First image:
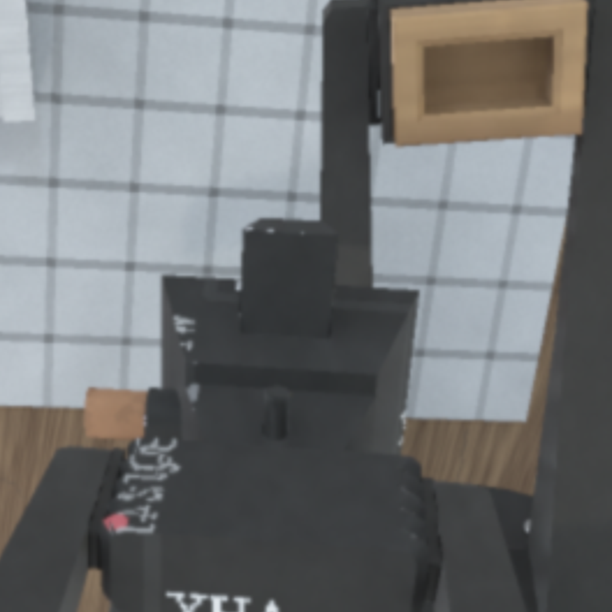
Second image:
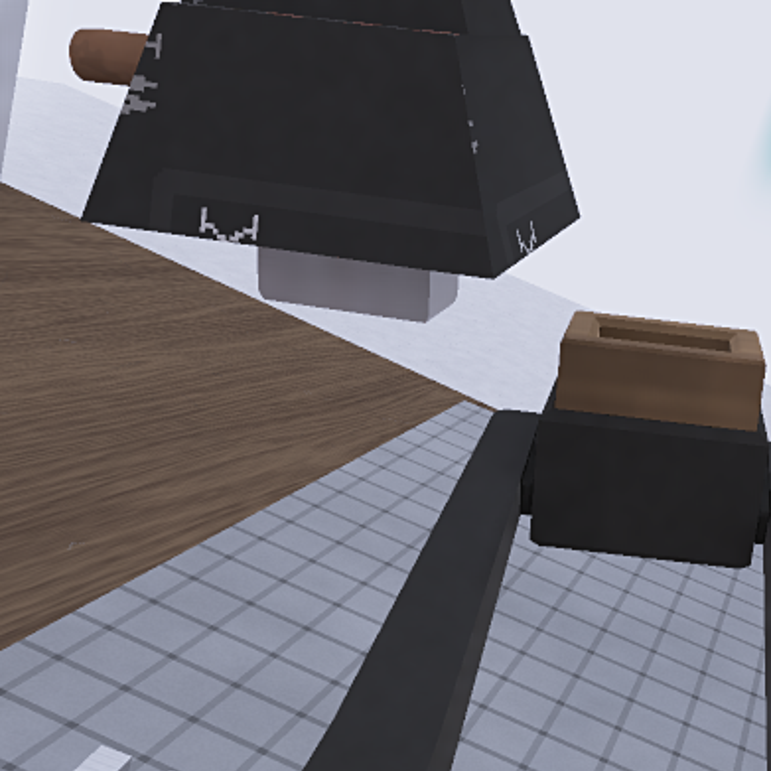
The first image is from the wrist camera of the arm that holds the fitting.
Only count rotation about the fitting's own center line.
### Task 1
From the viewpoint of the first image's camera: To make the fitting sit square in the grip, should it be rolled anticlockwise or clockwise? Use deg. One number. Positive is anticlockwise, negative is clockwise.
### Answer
-2
